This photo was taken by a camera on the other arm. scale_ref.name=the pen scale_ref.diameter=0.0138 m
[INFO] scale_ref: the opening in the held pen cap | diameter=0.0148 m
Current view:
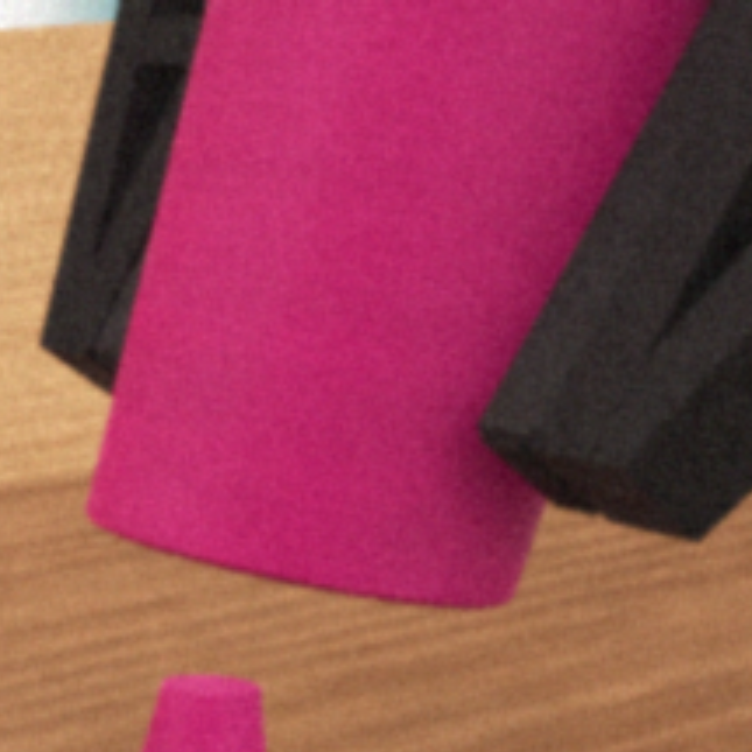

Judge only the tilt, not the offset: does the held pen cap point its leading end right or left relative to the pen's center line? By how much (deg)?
Left, 9°

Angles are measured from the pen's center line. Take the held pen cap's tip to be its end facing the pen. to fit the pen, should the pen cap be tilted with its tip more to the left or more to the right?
right

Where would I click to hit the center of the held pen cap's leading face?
[289, 556]

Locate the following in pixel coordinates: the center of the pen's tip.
[211, 685]

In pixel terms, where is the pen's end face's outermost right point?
[261, 688]

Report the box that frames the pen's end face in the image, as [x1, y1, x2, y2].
[162, 674, 260, 696]

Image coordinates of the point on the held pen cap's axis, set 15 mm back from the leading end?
[401, 174]

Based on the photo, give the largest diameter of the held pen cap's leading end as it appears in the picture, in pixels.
436 px

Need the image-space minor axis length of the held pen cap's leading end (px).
52 px

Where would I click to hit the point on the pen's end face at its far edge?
[213, 675]

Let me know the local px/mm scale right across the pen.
24.0

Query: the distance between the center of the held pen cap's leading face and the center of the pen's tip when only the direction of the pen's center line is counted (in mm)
5.8 mm

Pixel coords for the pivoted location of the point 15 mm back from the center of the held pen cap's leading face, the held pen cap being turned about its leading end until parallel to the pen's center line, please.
[335, 171]

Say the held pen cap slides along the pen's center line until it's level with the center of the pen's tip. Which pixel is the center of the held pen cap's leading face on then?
[274, 690]
